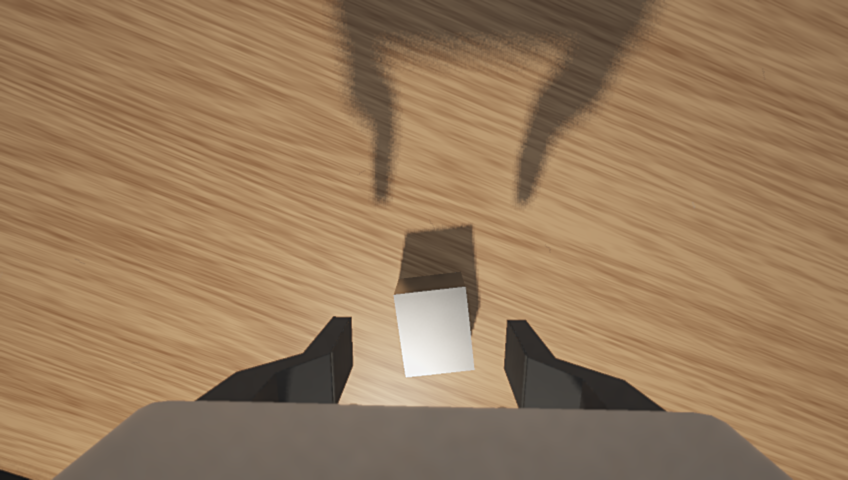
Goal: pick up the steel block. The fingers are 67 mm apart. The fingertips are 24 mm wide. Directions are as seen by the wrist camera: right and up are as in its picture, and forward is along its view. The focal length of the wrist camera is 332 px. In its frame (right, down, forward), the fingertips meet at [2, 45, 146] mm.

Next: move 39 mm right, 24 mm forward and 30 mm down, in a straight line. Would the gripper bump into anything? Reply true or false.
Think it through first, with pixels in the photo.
Path of the gripper's tip: [428, 342] to [504, 386]
Height above the table: 61 mm to 43 mm
Nothing is in the way.
Answer: false
